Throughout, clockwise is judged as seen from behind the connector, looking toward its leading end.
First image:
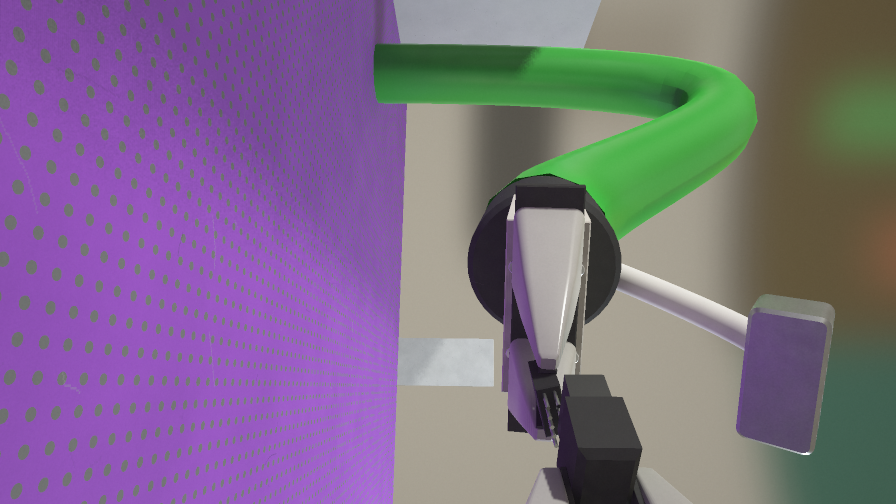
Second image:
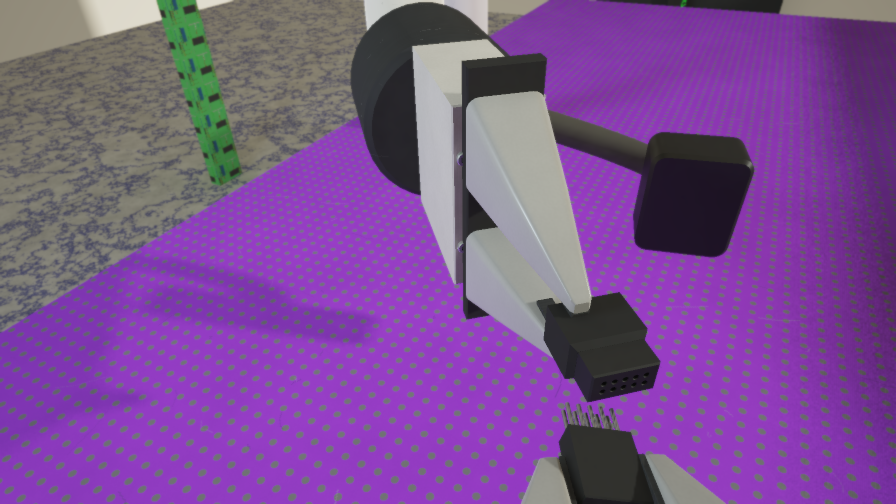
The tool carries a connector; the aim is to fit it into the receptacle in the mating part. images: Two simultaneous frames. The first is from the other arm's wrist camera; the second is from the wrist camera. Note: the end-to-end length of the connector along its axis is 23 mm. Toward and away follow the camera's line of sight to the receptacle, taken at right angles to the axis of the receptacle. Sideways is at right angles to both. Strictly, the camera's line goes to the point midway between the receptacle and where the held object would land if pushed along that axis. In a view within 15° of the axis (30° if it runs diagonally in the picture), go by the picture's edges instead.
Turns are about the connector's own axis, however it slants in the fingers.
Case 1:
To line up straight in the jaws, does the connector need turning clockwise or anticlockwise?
Anticlockwise
